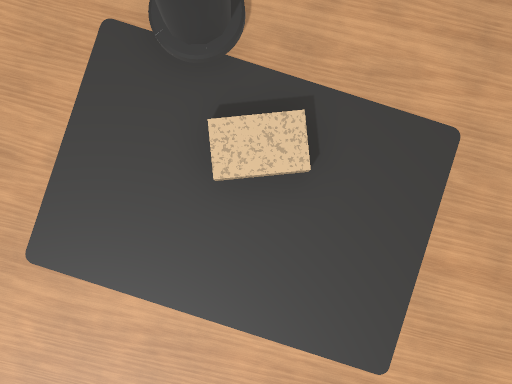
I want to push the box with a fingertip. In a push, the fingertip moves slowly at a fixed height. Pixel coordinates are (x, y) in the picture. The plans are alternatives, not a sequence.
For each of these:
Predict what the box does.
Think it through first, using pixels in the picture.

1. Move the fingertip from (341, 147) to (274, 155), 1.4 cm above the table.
Center of mass: (259, 145)
Looking along the push, its line passes 1.0 cm left of the center of mass.
Pushing on the left turns it clockwise.
Answer: It slides, and turns clockwise by about 10° (seen from above).

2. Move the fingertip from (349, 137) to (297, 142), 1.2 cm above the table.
Center of mass: (259, 145)
The line of the push goes through the center of mass.
That leaves almost no lever to turn it.
Answer: It slides along with almost no turn.

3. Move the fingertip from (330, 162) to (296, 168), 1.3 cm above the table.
Center of mass: (259, 145)
Looking along the push, its line passes 2.7 cm left of the center of mass.
Pushing on the left turns it clockwise.
Answer: It slides, and turns clockwise by about 10° (seen from above).
